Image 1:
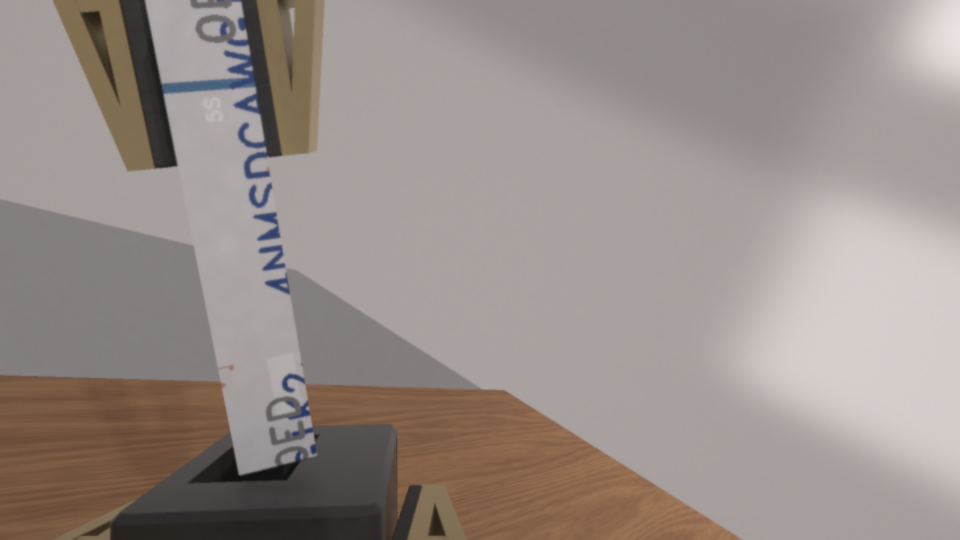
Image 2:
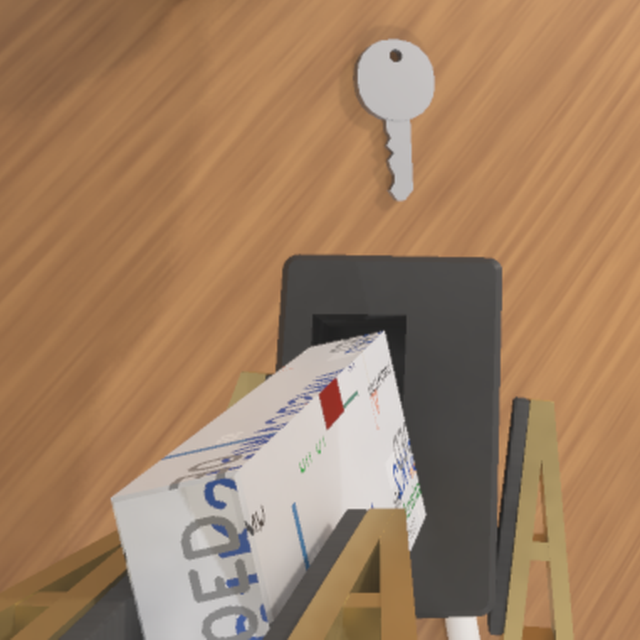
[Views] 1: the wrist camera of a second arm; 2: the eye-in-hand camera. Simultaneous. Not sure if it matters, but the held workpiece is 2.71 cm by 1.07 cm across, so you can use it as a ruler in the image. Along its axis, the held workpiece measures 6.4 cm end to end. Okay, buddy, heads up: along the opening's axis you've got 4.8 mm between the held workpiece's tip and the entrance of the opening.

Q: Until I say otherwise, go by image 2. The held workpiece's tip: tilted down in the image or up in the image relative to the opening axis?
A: Up
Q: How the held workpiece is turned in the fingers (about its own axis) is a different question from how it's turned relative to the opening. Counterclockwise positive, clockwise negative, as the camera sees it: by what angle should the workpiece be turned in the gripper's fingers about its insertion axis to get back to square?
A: -13°
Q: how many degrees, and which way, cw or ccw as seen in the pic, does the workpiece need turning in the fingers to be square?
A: 13° cw
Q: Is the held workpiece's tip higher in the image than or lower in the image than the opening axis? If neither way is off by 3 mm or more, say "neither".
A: neither
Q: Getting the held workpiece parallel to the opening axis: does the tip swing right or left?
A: Left
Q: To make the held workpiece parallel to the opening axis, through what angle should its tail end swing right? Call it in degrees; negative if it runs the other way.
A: +7
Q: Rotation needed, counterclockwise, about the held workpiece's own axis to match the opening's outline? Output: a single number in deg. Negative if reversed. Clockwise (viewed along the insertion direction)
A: -13
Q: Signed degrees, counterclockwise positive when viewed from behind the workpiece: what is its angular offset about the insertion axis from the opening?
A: +13
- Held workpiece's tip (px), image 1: [275, 427]
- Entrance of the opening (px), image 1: [263, 455]
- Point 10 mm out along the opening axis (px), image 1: [264, 393]
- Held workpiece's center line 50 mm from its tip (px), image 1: [219, 113]
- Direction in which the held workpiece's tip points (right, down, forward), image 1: [0.10, 0.97, 0.22]
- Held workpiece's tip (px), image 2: [368, 430]
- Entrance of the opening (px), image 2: [354, 417]
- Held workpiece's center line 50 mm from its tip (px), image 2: [262, 573]
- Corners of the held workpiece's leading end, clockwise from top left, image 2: [310, 347], [384, 330], [426, 514], [352, 530]
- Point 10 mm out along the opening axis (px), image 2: [348, 417]
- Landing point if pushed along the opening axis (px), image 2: [371, 430]
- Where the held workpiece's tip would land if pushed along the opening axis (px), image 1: [275, 457]
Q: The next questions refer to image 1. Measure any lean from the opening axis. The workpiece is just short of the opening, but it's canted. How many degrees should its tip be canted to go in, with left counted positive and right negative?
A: +10°
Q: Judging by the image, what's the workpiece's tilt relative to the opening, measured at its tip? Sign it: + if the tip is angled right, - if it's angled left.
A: 10°
